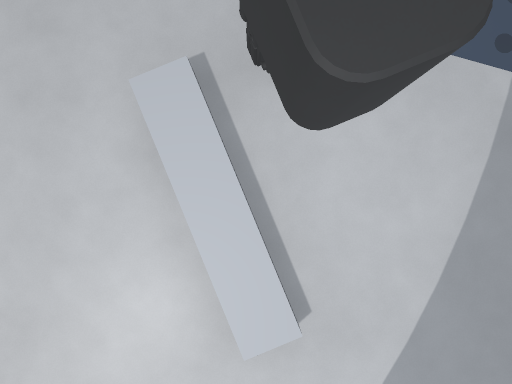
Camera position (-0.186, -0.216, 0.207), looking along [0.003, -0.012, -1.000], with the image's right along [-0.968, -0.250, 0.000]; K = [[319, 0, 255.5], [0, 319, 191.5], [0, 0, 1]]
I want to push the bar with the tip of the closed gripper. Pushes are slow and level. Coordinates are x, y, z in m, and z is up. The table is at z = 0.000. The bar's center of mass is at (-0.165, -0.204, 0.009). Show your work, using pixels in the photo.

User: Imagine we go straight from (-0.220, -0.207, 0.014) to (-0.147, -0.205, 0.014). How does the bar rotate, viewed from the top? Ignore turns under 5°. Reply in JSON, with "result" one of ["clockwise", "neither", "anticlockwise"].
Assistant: Center of mass: (217, 206)
Path: (307, 225) to (188, 197)
Looking along the push, its line passes 0.002 m right of the center of mass.
That leaves almost no lever to turn it.
Answer: {"result": "neither"}
